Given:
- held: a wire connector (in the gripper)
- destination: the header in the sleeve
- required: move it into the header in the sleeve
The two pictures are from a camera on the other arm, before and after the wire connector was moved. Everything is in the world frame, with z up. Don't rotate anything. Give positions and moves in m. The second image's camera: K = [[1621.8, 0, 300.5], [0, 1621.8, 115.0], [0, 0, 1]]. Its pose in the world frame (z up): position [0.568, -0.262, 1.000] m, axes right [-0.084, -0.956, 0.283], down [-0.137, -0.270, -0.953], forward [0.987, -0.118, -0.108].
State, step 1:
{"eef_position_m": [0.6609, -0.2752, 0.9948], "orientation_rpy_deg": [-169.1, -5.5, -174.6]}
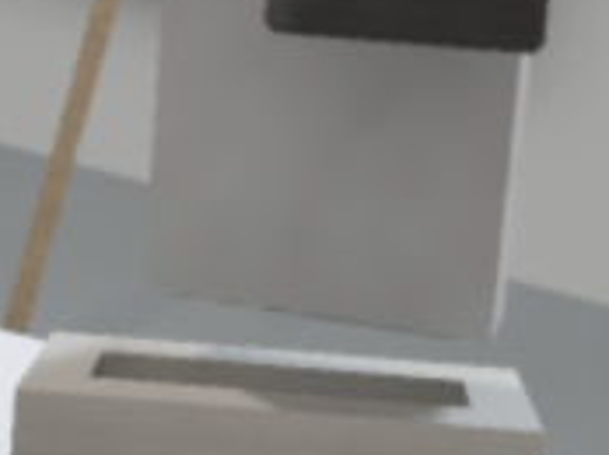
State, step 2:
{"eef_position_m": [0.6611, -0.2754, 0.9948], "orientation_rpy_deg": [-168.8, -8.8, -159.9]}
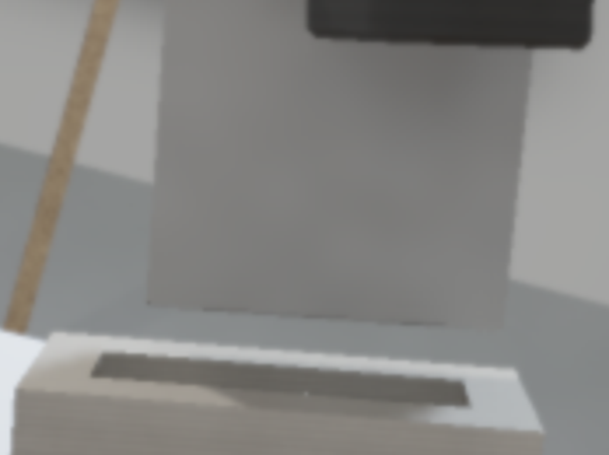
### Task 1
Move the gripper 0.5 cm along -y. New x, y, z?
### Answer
[0.6611, -0.2804, 0.9948]
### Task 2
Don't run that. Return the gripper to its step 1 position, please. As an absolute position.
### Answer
[0.6609, -0.2752, 0.9948]
